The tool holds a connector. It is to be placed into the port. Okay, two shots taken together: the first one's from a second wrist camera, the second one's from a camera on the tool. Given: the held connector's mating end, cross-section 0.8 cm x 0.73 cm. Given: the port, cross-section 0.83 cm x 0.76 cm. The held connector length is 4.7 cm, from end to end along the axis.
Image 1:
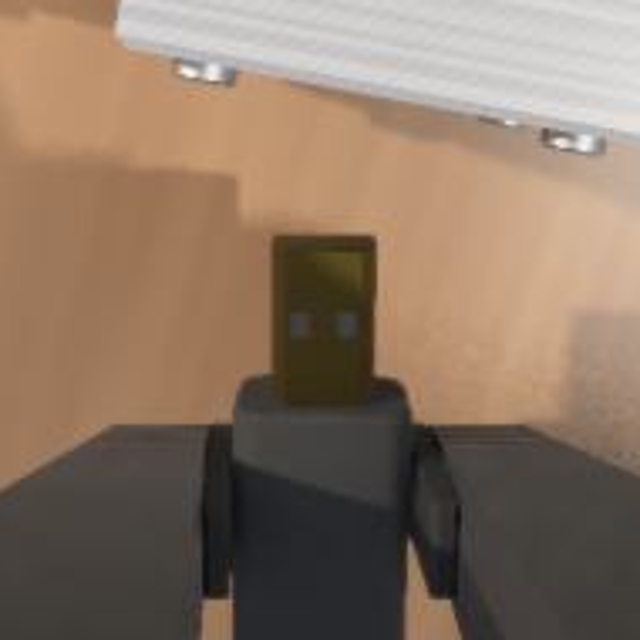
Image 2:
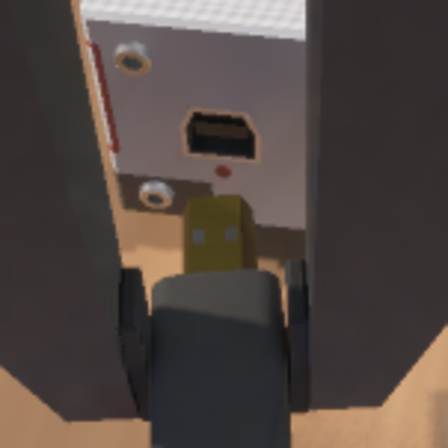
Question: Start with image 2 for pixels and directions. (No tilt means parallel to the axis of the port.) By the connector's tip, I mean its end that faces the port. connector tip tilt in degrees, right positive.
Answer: -10
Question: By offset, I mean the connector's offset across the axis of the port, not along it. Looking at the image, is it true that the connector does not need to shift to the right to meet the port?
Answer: Yes
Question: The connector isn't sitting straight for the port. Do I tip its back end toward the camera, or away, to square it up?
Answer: Away
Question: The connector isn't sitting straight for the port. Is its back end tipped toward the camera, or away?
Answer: Toward
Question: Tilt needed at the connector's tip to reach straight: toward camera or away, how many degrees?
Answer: Toward, 2°
